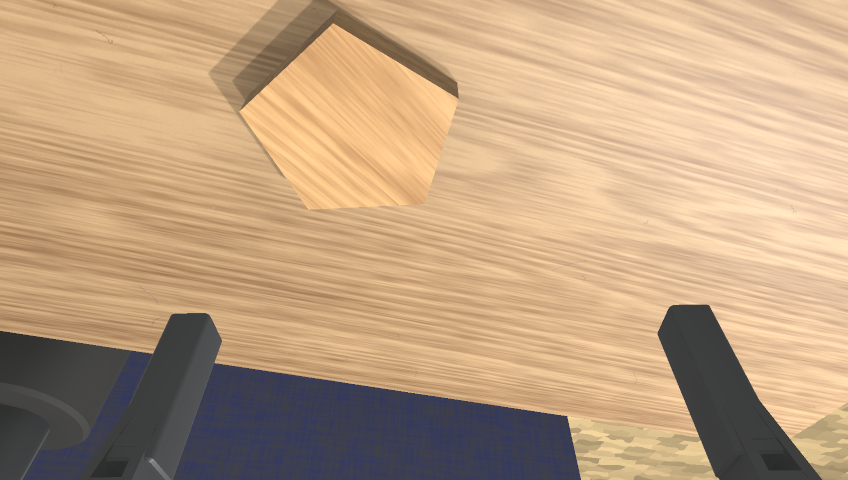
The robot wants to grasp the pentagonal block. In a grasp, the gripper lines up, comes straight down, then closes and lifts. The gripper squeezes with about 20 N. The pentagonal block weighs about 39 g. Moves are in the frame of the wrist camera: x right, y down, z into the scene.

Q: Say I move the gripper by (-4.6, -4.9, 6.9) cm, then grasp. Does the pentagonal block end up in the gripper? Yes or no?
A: No
